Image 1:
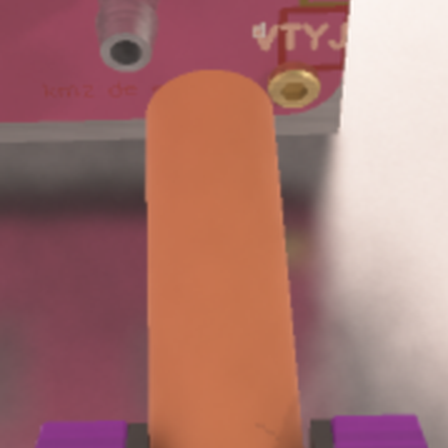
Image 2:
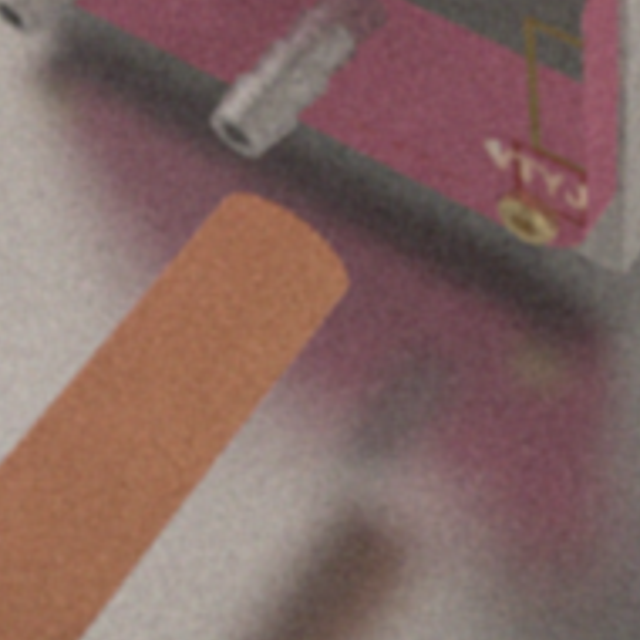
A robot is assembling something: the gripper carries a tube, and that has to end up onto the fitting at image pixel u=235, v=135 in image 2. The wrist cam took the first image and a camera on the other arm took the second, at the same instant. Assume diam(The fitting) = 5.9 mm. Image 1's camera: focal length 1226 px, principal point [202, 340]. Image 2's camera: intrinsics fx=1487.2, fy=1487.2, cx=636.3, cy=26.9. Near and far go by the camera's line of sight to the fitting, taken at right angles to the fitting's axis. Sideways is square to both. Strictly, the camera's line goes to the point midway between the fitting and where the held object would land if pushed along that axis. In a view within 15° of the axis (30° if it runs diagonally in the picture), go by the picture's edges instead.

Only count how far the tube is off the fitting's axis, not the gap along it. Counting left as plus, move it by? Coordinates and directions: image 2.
8.4 mm
